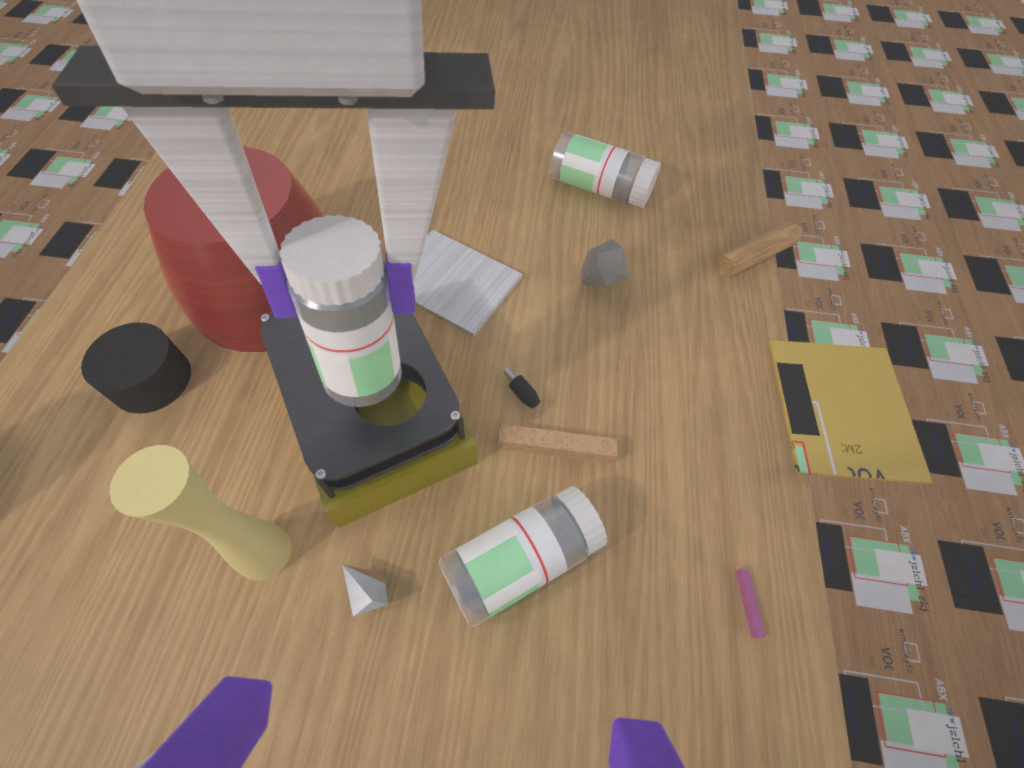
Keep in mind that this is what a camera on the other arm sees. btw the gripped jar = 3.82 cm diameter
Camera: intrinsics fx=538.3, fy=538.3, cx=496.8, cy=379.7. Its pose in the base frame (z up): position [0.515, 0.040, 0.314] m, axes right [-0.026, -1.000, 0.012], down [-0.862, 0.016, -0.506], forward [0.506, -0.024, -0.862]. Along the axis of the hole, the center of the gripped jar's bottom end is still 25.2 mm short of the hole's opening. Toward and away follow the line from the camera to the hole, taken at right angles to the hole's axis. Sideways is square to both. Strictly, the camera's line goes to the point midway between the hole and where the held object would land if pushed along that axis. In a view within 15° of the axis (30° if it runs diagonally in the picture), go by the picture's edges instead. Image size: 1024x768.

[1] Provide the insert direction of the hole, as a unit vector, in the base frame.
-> [0.00, 0.00, -1.00]

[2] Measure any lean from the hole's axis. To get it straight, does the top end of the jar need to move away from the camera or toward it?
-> Toward

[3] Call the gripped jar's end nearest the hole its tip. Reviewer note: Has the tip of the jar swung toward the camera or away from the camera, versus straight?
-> The tip has swung 3° toward the camera.

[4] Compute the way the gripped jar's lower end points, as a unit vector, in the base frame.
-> [-0.07, 0.05, -1.00]

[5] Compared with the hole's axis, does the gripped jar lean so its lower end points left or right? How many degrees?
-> 4° left

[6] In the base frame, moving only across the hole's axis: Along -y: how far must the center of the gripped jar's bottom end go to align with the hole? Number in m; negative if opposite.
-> 0.0087

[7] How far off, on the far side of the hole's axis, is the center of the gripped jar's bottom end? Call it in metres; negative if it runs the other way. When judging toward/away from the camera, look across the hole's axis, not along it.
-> -0.0009

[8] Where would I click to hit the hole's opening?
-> (389, 392)

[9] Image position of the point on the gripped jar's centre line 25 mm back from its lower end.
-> (355, 344)

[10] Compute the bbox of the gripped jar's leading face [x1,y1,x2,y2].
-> [327, 349, 397, 405]

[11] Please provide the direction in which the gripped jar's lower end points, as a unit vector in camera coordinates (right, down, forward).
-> [-0.06, 0.57, 0.82]

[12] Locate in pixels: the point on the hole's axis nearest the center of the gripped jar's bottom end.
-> (381, 368)

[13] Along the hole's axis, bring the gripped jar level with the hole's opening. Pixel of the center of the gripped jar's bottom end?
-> (372, 400)
